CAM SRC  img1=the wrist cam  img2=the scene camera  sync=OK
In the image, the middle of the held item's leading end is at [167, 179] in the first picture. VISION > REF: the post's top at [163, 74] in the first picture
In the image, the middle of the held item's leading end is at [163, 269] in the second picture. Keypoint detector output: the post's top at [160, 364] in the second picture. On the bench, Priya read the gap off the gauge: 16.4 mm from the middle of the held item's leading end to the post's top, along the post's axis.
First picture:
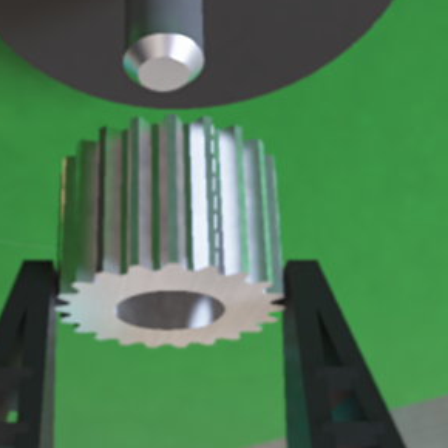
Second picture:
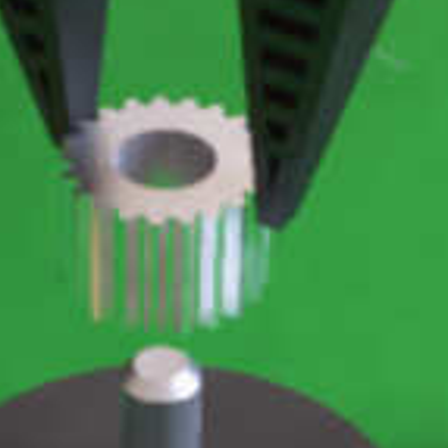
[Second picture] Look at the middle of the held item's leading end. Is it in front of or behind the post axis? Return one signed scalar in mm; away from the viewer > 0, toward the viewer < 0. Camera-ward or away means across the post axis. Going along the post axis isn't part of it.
-0.2
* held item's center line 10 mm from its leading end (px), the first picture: [168, 250]
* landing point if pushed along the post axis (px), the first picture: [166, 74]
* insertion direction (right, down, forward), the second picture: [-0.04, 0.83, 0.56]
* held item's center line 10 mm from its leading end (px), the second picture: [164, 209]
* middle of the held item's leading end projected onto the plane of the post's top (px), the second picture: [162, 365]
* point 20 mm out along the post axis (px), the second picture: [161, 247]
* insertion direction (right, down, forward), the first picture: [0.00, -0.94, 0.34]
